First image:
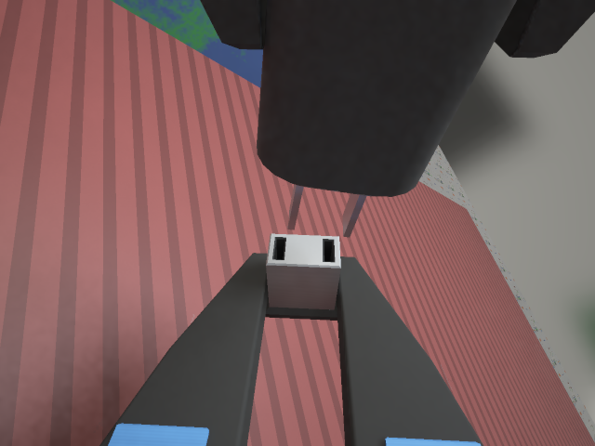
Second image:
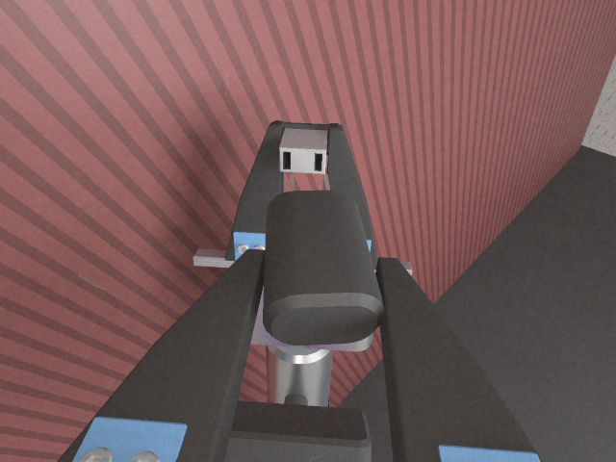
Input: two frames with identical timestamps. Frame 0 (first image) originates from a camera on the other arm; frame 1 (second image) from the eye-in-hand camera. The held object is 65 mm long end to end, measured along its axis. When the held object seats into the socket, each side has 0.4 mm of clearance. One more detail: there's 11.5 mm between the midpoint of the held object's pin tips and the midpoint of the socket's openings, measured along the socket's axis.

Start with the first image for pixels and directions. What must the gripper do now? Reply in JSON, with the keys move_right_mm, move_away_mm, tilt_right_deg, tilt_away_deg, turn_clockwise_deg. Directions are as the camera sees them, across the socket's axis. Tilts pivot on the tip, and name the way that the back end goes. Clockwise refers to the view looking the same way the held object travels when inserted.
{"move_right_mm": -3.2, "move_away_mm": 2.0, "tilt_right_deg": -8, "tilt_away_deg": 4, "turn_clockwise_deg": 0}
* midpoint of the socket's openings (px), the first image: (304, 249)
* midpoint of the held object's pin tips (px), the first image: (318, 224)
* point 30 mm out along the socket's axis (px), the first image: (308, 150)
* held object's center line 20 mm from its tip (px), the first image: (338, 156)
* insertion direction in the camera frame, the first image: [-0.01, 0.71, 0.71]
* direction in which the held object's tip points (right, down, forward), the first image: [-0.14, 0.65, 0.75]
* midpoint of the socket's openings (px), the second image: (302, 161)
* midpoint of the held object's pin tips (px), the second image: (308, 180)
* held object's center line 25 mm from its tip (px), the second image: (313, 223)
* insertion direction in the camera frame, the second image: [0.07, -0.61, 0.79]
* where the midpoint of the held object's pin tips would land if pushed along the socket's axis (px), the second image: (310, 166)
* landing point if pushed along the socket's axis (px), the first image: (316, 255)
